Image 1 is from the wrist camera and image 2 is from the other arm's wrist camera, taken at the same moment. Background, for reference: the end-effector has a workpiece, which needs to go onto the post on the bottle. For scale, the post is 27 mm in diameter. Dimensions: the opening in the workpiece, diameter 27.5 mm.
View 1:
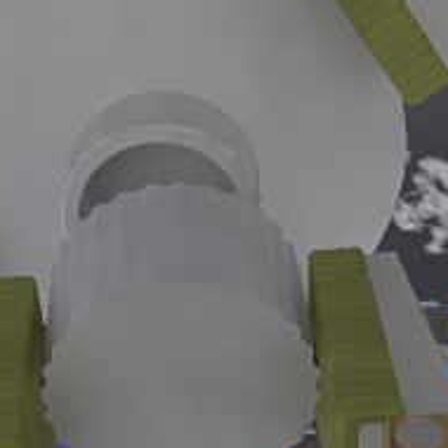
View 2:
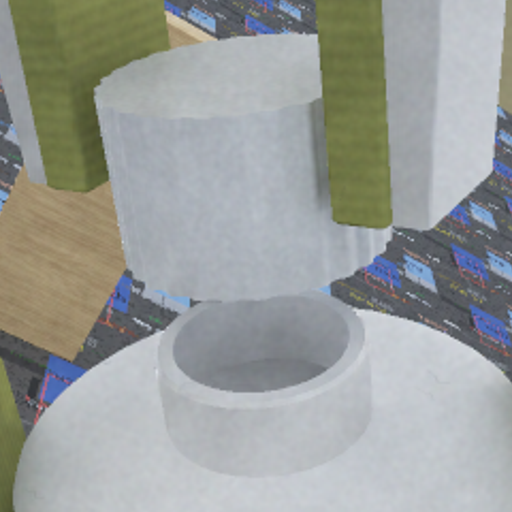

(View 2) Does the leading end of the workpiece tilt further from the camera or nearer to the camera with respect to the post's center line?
nearer
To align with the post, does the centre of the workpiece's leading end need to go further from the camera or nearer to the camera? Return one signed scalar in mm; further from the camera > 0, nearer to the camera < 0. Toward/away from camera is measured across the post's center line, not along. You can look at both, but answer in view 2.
-5.2
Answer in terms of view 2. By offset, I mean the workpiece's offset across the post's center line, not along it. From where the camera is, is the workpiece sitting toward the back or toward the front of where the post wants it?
back
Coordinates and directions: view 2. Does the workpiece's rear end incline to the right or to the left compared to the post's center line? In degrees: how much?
left, 0.4 deg
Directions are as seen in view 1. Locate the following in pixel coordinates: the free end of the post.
(160, 217)
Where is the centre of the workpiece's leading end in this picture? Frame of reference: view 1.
(175, 291)
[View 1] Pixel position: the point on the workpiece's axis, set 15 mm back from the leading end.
(179, 364)
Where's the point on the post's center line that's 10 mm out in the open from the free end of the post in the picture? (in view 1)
(157, 255)
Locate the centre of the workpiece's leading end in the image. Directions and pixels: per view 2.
(258, 241)
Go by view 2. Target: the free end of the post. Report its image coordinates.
(260, 339)
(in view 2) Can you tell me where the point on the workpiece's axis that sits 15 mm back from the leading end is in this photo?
(243, 121)
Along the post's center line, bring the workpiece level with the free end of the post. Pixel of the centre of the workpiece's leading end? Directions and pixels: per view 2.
(266, 316)
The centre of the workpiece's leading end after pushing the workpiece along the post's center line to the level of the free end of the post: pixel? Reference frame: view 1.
(177, 248)
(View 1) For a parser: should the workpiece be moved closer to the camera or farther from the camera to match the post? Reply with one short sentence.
It should be moved closer to the camera.
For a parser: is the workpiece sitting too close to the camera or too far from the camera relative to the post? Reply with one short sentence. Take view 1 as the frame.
It is too far from the camera.
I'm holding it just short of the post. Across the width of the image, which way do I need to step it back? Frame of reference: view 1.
To the left.
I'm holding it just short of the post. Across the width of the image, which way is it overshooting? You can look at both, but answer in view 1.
To the right.
